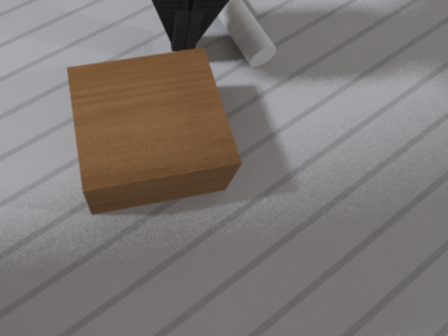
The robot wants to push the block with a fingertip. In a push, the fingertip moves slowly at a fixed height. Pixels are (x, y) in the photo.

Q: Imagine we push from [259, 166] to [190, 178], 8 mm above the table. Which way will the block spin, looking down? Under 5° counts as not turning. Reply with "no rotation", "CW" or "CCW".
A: CW
